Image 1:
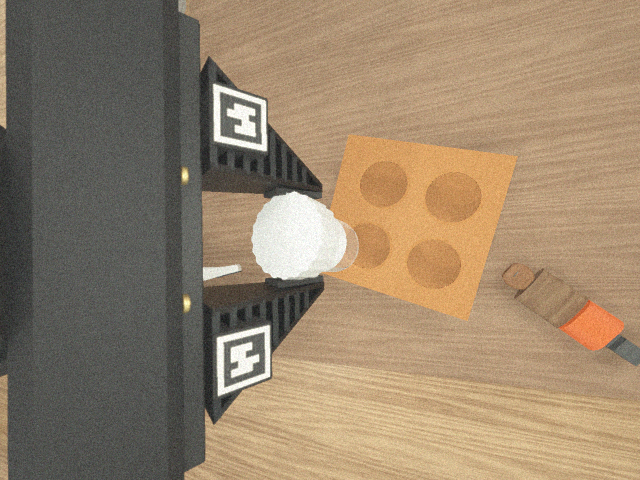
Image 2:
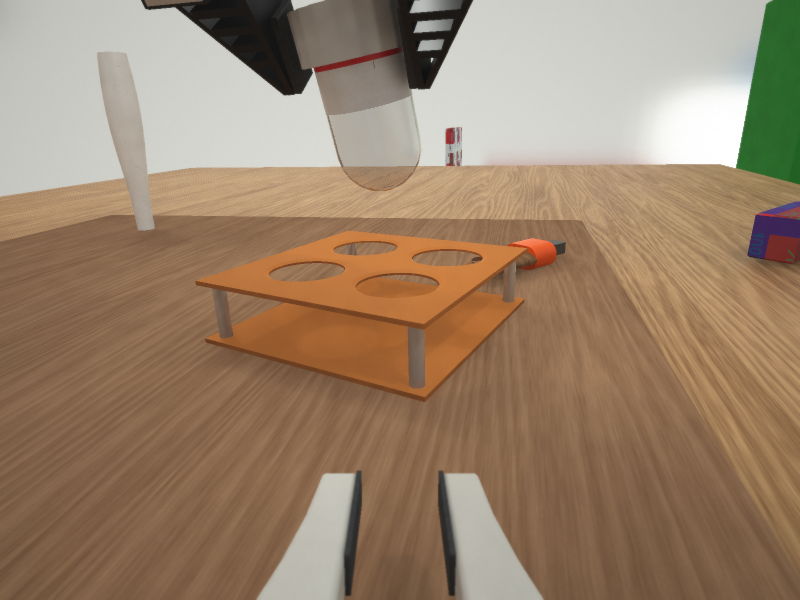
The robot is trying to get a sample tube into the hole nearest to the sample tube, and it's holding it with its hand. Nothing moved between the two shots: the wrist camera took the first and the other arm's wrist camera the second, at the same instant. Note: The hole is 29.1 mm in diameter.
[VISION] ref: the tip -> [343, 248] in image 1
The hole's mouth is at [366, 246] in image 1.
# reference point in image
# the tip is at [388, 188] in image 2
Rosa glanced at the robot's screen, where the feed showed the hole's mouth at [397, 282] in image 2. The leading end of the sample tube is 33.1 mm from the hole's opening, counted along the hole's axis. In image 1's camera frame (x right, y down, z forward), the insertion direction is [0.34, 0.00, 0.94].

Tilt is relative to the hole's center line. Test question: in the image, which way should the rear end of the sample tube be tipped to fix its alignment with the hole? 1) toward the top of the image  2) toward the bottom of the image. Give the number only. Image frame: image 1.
2
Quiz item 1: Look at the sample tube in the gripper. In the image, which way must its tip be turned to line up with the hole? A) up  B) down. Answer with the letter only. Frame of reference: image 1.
A
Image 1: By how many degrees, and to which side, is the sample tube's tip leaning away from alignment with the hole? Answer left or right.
10 degrees, right
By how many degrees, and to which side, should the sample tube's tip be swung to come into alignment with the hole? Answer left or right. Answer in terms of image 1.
10 degrees, left
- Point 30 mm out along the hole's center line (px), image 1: [357, 248]
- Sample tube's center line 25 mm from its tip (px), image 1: [320, 242]
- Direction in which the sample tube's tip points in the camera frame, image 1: [0.50, 0.14, 0.85]
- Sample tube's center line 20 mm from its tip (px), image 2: [373, 122]
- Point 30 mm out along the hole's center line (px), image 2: [394, 195]
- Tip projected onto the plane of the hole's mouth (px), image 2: [391, 288]
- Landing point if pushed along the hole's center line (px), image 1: [355, 245]
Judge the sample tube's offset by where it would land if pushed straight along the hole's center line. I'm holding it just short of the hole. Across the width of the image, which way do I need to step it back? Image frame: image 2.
To the right.
